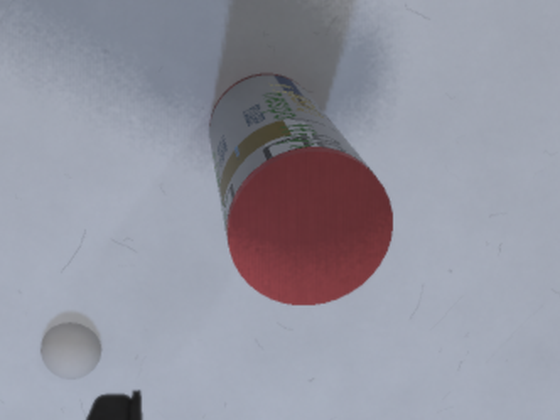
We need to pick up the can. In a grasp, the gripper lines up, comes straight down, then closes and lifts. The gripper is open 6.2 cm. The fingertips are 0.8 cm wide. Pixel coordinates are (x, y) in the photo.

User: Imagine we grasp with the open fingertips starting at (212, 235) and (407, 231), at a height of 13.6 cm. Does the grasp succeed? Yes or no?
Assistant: No
